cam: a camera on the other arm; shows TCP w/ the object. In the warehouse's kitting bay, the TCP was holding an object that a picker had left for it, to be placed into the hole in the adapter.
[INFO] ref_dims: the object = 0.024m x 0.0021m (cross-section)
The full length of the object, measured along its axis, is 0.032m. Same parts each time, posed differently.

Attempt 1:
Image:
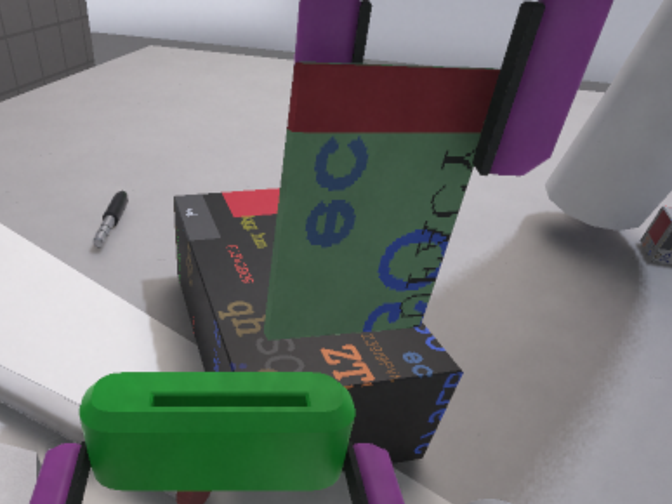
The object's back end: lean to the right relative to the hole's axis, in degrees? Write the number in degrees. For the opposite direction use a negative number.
2
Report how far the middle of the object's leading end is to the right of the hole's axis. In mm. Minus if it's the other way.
16.1
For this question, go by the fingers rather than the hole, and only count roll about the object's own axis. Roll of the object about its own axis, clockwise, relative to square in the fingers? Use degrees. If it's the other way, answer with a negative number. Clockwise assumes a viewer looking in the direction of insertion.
-24
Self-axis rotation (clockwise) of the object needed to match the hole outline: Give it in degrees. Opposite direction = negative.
13

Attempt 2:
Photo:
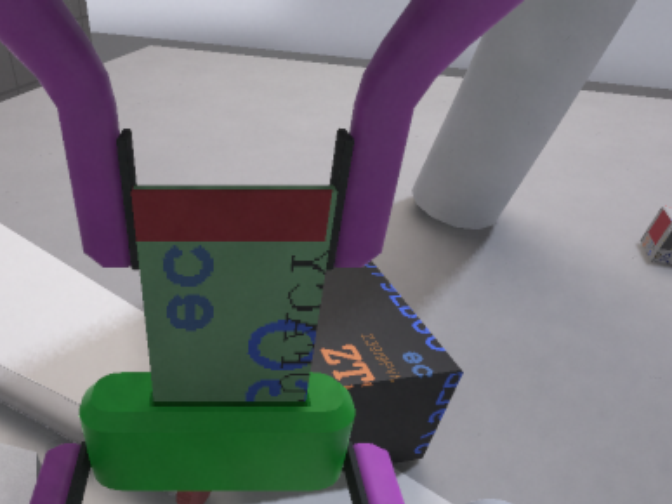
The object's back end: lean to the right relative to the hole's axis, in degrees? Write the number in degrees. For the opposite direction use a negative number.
0
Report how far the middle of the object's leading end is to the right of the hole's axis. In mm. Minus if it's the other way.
0.0
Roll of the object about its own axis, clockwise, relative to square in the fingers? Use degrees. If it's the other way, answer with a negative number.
0
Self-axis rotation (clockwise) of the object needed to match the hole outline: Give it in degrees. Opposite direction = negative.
0
